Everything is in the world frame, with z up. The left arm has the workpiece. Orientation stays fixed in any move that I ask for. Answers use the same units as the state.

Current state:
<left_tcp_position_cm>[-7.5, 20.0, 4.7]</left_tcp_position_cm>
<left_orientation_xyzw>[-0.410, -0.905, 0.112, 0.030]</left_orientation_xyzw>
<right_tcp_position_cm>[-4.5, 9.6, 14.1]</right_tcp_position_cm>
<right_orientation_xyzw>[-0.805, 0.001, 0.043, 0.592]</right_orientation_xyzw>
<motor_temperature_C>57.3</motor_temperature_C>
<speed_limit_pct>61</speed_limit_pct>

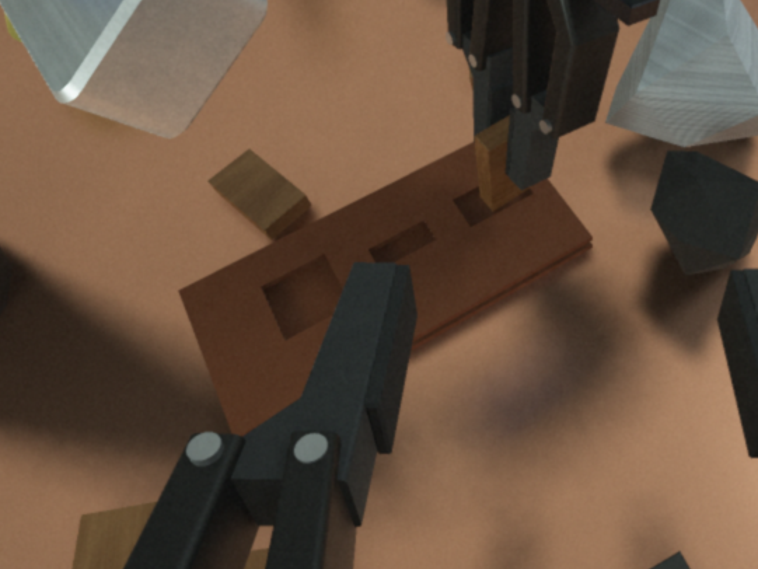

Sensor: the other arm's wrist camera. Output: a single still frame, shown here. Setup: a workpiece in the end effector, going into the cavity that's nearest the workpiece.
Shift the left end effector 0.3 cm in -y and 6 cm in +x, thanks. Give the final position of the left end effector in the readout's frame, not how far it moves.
[-1.5, 19.7, 4.7]

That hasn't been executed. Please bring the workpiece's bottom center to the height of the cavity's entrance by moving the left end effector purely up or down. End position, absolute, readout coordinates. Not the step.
[-7.5, 20.0, 3.9]

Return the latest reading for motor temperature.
57.3 C
